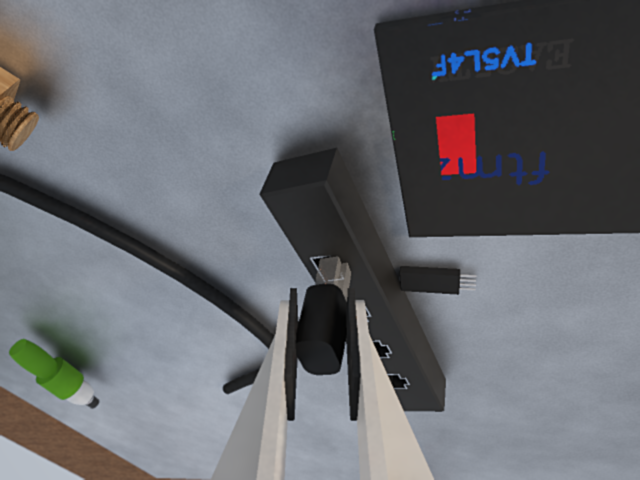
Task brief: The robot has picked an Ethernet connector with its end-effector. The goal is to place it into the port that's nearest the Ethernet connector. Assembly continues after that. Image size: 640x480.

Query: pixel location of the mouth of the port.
[327, 268]
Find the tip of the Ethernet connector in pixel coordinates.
[334, 269]
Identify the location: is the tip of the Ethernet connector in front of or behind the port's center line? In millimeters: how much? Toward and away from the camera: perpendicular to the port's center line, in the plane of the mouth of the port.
in front, 2 mm
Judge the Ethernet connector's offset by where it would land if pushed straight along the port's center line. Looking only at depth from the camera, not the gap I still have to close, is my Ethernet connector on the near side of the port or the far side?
It's on the near side.
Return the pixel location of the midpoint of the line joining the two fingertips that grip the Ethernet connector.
[322, 310]
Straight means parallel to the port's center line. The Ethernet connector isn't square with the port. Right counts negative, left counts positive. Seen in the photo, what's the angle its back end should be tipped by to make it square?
3°
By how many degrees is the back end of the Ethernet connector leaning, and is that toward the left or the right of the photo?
3°, toward the right.
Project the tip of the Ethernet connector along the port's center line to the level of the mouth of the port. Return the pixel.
[334, 267]
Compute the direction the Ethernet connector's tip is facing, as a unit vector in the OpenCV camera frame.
[0.15, -0.66, 0.74]
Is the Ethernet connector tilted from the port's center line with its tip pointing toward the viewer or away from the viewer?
away
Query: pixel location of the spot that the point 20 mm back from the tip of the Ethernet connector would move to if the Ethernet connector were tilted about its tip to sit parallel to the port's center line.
[322, 315]
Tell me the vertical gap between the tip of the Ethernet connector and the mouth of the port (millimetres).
1 mm
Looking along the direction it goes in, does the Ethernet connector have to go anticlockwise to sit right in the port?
Yes
